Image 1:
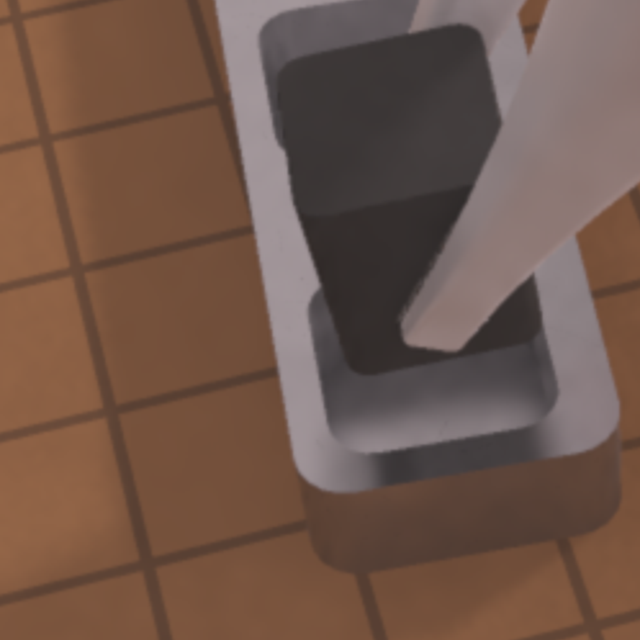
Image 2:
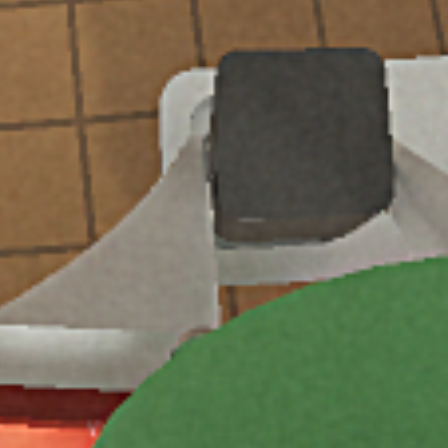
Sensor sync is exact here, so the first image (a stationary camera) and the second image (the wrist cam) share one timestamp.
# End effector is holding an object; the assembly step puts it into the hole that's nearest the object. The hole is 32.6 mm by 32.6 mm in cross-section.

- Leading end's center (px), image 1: x=434, y=282
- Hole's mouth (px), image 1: x=431, y=350
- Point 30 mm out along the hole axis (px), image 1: x=415, y=206
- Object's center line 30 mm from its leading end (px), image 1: x=394, y=138
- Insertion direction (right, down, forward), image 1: [0.04, 0.57, 0.82]
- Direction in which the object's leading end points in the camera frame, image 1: [0.14, 0.52, 0.84]
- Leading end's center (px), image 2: x=282, y=170
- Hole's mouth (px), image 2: x=271, y=168
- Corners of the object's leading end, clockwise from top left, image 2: x=209, y=102, x=349, y=99, x=357, y=237, x=211, y=242
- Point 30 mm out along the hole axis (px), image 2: x=292, y=154
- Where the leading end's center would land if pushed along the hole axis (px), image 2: x=273, y=175
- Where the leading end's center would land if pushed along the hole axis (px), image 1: x=441, y=346

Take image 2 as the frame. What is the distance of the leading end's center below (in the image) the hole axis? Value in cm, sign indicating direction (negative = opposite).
0.15

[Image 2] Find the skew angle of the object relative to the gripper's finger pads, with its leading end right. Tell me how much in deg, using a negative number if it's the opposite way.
0

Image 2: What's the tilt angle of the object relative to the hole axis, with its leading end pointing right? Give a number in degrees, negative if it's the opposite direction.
2

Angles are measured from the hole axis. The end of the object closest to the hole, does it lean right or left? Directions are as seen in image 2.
It leans right.

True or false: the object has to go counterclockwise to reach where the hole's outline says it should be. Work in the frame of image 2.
True.

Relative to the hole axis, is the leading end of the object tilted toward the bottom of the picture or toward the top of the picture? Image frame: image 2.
Down

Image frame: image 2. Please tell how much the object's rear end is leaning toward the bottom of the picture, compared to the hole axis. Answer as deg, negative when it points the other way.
-6
